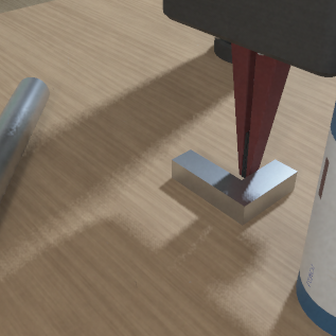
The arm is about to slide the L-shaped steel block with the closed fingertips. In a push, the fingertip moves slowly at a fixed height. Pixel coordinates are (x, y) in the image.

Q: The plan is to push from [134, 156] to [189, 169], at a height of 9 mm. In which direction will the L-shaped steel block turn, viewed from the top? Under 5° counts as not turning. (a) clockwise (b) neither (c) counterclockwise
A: b
